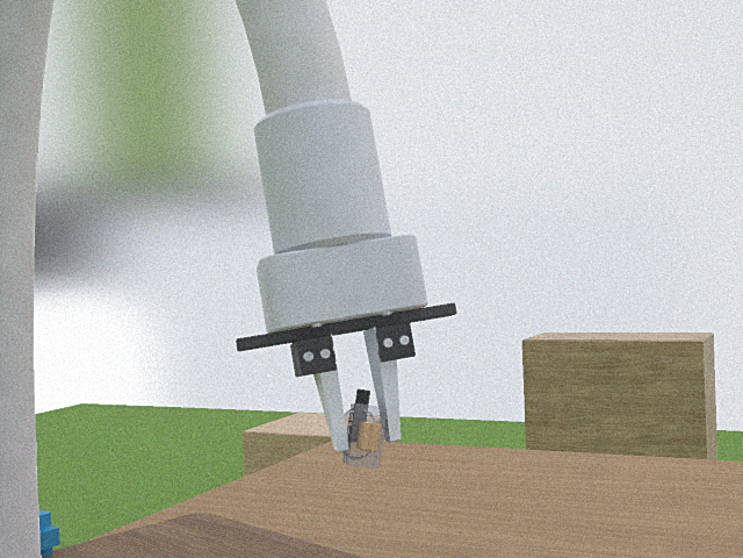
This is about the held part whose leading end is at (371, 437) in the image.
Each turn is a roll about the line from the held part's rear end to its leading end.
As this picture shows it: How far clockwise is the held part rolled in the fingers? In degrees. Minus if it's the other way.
18
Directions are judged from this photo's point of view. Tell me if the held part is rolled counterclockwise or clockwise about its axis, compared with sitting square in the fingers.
Clockwise
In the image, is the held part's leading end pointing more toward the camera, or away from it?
Toward
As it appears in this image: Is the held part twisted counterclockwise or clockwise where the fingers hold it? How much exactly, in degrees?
Clockwise, 18°
